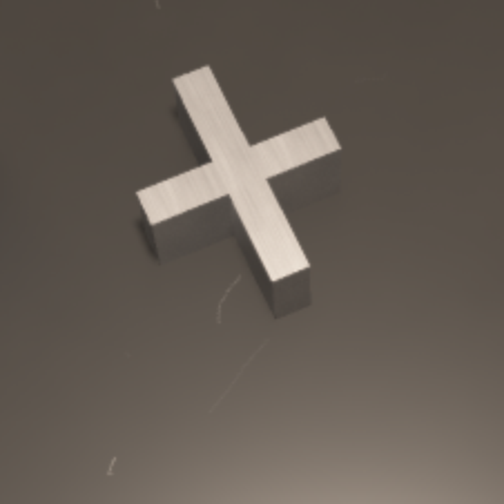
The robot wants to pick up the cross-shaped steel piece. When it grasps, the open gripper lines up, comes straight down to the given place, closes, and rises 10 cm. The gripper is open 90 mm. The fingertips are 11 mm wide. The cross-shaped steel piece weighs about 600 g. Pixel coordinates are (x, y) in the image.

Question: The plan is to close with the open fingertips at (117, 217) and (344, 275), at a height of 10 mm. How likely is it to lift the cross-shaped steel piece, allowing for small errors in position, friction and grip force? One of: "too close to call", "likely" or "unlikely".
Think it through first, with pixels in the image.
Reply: Way in: clear.
The fingers overlap it by 24 mm from their tips.
Width at the pads: 66 mm
Once gripped, the pads press on it about 15° from head-on.
Weight: about 600 g
Center of mass: (241, 192), 20 mm horizontally from the middle of where it's gripped
The pads can hold that.
Answer: likely
